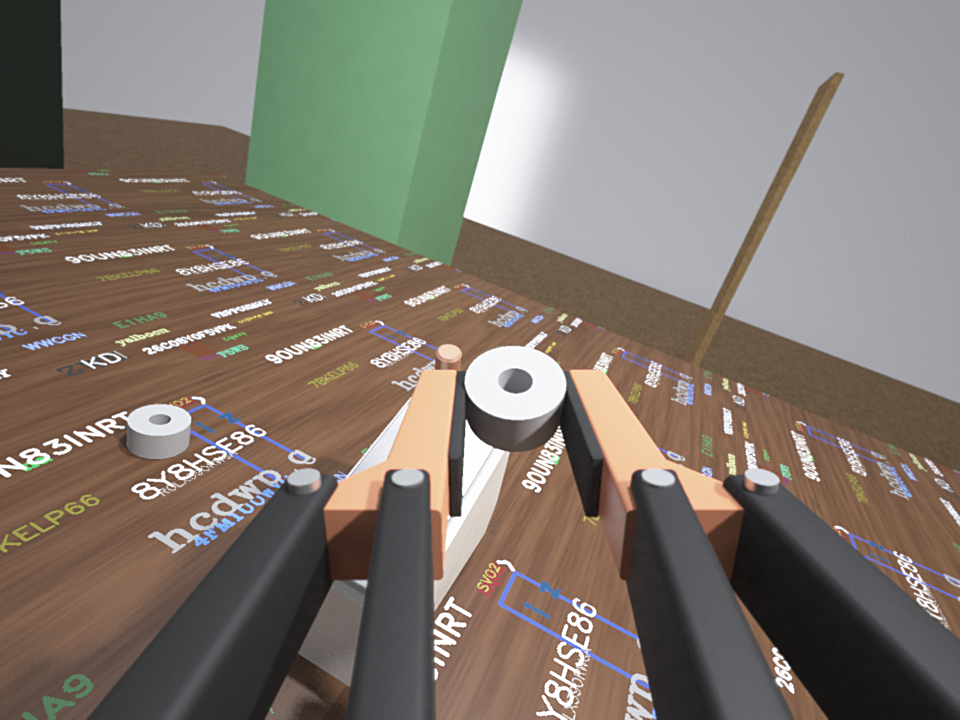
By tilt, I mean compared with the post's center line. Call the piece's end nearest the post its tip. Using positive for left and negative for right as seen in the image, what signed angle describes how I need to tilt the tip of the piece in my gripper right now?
6°
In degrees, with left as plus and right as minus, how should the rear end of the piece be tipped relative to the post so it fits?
-6°
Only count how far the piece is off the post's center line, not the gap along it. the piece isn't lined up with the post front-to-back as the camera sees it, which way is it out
forward, toward the camera
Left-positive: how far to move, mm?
18.3 mm
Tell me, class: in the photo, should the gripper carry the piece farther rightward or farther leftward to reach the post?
It should carry it farther leftward.
